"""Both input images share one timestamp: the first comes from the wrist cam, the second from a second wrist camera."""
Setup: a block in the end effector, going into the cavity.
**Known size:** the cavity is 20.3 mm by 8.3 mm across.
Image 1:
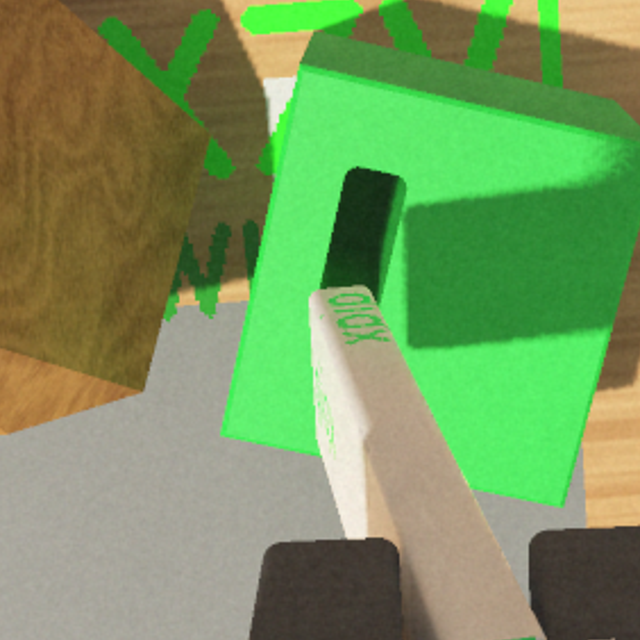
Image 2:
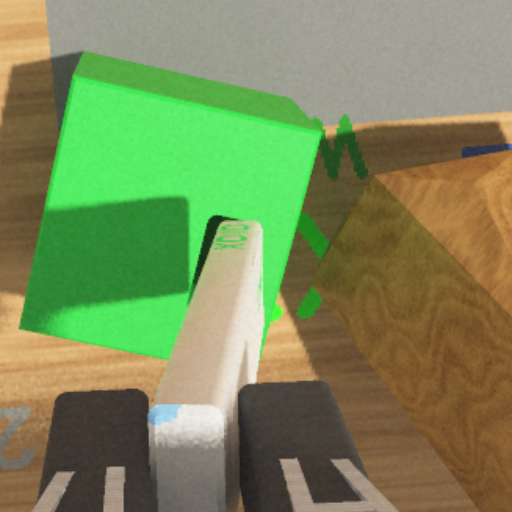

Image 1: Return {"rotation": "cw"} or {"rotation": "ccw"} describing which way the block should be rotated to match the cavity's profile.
{"rotation": "cw"}
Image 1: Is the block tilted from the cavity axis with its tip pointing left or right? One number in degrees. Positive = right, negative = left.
-9
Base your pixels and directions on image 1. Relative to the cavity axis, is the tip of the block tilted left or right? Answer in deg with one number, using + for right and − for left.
-9
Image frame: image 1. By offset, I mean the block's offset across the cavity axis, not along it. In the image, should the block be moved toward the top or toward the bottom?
Top
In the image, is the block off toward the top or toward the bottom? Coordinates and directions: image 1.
Bottom
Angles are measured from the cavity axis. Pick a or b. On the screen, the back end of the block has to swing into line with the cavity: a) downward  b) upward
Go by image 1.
b
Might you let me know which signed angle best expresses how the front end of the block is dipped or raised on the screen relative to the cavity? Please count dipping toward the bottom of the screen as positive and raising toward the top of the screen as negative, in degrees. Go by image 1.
-2°
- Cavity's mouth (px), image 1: (361, 245)
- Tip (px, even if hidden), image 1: (343, 365)
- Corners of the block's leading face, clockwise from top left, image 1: (314, 294), (364, 289), (371, 435), (322, 440)
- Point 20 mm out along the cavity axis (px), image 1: (359, 285)
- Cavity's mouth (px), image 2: (218, 267)
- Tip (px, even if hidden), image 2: (241, 275)
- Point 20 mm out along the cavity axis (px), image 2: (226, 301)
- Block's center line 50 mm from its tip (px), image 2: (215, 387)
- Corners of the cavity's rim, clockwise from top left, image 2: (209, 212), (251, 222), (226, 319), (185, 310)
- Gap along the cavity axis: 28 mm
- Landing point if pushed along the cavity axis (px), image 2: (227, 230)
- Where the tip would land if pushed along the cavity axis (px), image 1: (348, 300)
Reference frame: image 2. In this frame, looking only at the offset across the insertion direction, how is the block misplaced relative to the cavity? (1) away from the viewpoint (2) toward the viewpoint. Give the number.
2
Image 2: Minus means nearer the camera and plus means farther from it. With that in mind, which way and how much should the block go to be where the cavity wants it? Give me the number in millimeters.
+7 mm
